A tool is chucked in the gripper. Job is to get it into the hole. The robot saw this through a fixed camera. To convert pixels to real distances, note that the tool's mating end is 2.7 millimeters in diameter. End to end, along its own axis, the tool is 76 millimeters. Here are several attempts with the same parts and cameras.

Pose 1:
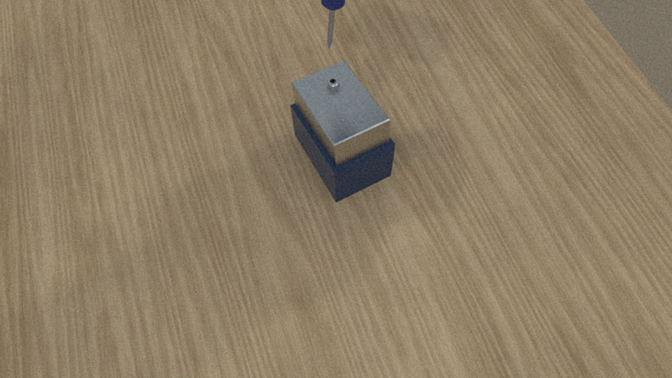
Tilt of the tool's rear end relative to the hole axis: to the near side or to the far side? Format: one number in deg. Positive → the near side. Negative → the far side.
-1
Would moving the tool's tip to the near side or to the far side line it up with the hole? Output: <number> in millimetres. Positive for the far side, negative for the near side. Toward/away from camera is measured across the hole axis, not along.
-3
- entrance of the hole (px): [332, 81]
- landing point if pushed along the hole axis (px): [331, 77]
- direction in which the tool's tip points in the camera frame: [-0.08, 0.55, 0.83]

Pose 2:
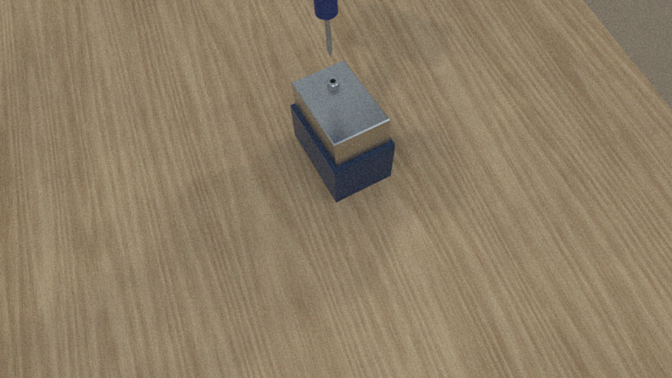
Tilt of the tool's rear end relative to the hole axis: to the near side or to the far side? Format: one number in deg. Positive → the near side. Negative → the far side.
0
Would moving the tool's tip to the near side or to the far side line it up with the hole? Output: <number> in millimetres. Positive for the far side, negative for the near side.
-1
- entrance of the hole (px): [332, 81]
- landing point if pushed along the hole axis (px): [332, 79]
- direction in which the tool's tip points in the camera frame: [0.05, 0.53, 0.85]

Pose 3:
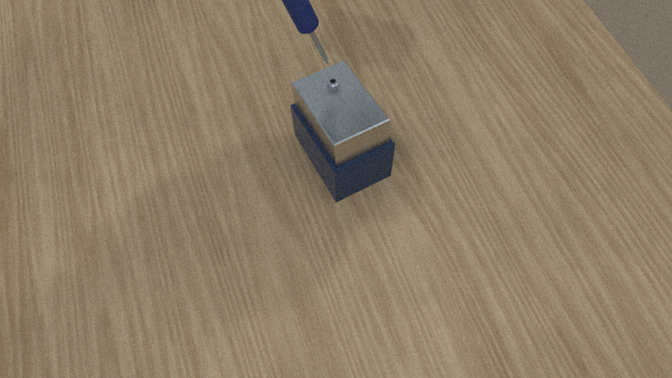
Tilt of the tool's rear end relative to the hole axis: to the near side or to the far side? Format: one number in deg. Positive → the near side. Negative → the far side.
1
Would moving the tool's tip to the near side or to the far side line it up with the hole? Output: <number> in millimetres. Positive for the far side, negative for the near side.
0
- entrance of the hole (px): [332, 81]
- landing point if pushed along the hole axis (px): [329, 80]
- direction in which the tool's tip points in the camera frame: [0.32, 0.47, 0.82]

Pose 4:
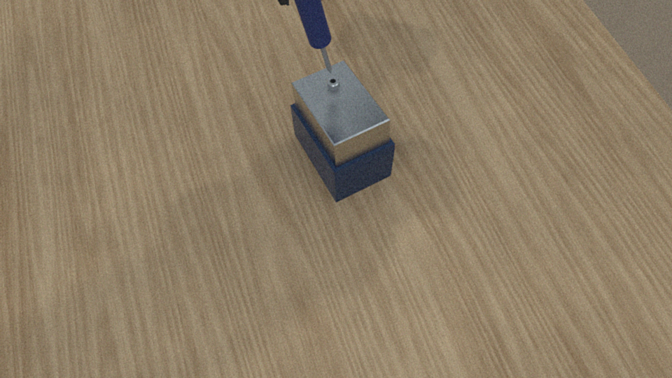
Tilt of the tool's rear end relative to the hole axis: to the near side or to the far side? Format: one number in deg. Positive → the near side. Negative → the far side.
9
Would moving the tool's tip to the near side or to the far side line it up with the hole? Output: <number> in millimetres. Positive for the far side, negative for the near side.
1
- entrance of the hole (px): [332, 81]
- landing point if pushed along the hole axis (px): [331, 83]
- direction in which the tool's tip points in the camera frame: [0.17, 0.38, 0.91]

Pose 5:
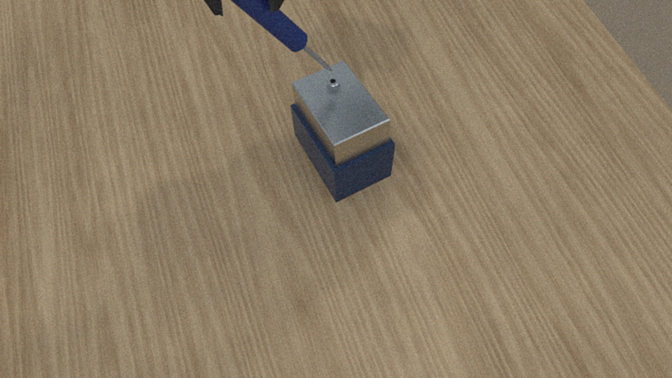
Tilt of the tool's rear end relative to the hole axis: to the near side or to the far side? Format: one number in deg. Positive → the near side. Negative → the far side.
5
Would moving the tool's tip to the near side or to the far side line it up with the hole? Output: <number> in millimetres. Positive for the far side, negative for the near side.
0
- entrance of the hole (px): [332, 81]
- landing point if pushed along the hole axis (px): [332, 81]
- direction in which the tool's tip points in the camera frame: [0.57, 0.34, 0.75]

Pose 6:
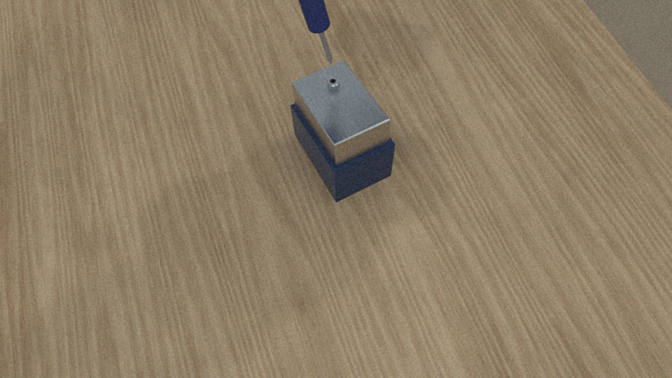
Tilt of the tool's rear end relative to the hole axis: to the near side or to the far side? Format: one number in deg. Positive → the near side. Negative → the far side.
2
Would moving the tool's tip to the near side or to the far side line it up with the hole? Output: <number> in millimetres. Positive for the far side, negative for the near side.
-2
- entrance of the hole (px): [332, 81]
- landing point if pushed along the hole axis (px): [332, 78]
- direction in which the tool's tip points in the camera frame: [0.21, 0.47, 0.86]

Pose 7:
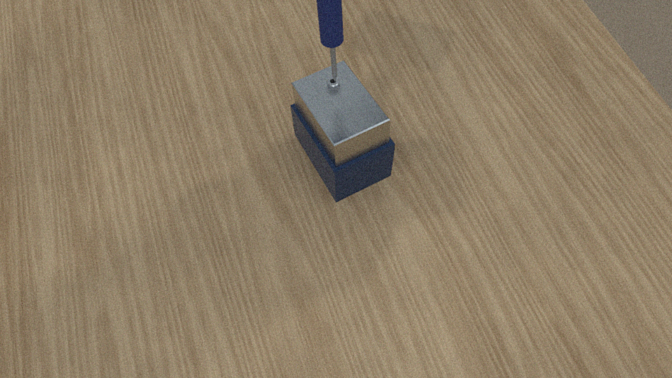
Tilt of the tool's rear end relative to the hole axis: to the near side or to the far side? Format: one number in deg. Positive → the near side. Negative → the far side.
0
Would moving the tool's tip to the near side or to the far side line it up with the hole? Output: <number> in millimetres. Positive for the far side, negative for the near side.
8
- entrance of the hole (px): [332, 81]
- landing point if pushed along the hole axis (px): [336, 92]
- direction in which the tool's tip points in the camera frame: [0.05, 0.53, 0.85]

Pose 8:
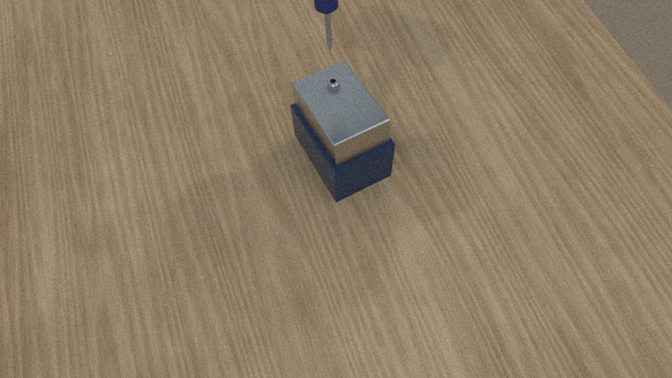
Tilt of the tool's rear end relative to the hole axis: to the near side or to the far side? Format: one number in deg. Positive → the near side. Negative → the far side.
0
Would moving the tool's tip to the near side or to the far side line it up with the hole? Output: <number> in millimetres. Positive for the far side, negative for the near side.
0
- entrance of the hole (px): [332, 81]
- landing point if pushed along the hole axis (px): [332, 81]
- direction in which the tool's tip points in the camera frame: [0.05, 0.53, 0.85]
